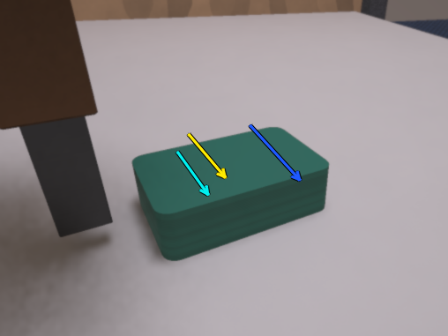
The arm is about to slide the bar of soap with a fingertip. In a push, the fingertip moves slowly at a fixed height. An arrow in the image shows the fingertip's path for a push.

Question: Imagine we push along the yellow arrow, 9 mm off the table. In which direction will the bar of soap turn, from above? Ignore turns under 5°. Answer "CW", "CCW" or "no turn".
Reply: no turn
